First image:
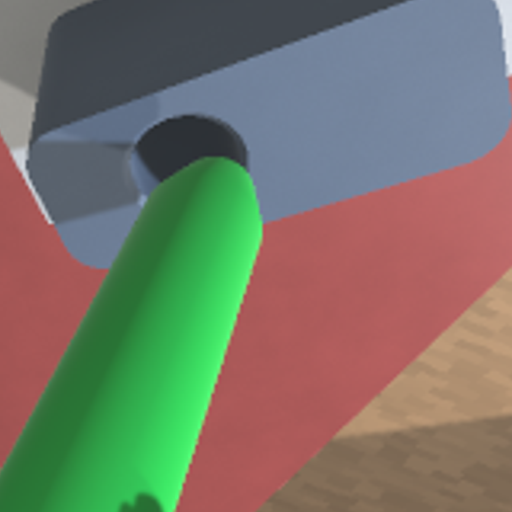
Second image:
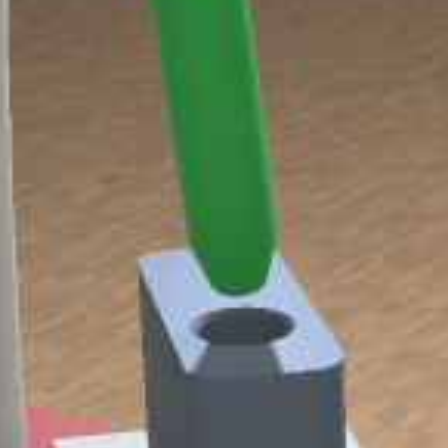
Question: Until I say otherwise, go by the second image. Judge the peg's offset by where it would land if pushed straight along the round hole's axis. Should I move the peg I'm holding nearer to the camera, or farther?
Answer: I should move it nearer.
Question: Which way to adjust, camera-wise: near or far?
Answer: Near.
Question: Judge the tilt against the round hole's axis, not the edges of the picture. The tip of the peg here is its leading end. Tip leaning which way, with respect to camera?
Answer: Away from the camera.
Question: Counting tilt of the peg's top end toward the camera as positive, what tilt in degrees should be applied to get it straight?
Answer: -17°
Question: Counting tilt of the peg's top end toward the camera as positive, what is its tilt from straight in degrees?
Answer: 17°
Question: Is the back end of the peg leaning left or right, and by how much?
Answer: Left, 5°
